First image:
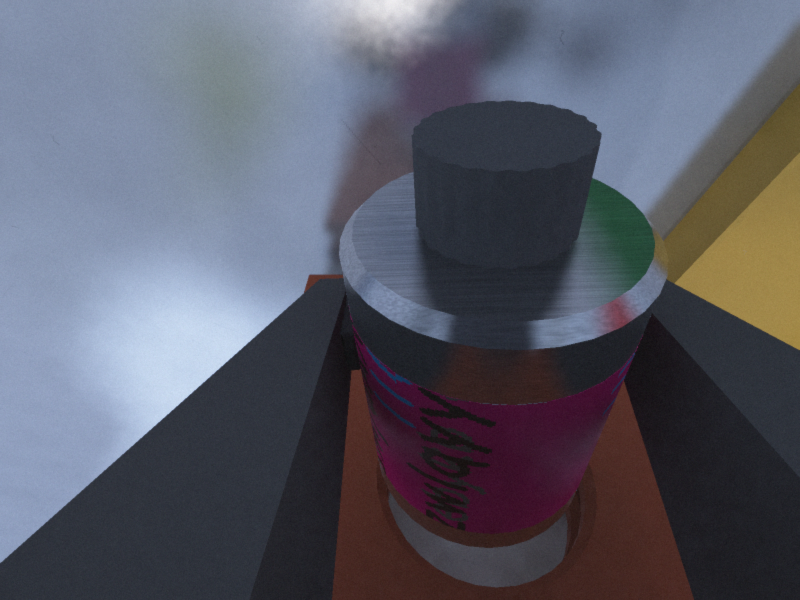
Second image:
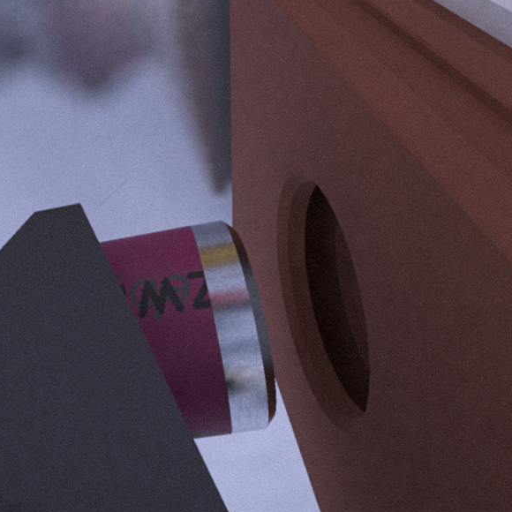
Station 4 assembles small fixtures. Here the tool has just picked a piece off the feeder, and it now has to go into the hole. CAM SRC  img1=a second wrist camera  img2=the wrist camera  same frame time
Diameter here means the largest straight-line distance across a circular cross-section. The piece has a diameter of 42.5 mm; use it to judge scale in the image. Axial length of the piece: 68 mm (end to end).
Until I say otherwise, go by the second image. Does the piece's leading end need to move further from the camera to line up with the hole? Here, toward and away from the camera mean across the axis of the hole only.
No
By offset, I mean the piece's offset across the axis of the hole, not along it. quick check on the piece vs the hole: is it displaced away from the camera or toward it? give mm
away from the camera, 1.9 mm
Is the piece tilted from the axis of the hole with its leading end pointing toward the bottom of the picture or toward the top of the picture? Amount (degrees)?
2 degrees up
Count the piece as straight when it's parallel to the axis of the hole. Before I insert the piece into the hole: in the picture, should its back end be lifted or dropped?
Lifted
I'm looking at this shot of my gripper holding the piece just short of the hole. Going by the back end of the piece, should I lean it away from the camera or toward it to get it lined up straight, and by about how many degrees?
Toward the camera, 2°
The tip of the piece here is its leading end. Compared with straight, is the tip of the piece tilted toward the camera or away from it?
The tip is tilted 2° toward the camera.
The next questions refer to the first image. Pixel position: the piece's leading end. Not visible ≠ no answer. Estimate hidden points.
(475, 444)
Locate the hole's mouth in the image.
(483, 469)
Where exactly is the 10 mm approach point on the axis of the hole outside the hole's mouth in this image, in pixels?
(488, 447)
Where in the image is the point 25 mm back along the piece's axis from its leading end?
(482, 370)
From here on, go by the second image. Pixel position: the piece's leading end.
(249, 319)
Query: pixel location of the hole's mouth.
(313, 297)
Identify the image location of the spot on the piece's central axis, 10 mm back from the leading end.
(201, 327)
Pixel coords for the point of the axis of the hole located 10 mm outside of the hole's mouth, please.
(262, 304)
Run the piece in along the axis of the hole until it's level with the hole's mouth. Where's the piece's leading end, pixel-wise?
(313, 311)
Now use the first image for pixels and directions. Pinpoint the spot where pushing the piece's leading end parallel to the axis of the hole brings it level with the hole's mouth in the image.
(470, 473)
